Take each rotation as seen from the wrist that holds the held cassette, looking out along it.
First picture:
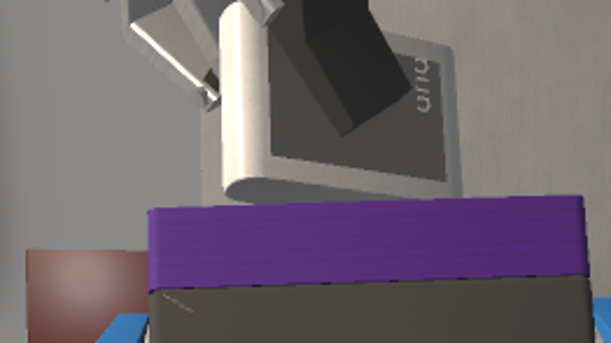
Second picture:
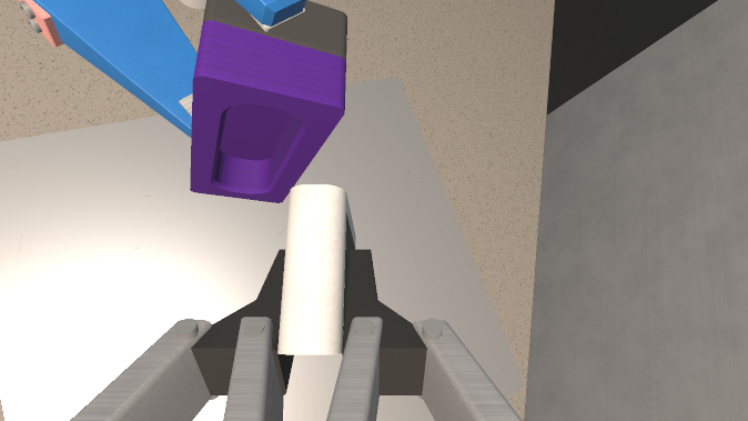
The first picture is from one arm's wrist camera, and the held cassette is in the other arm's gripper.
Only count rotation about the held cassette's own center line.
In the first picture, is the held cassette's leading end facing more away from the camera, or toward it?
toward
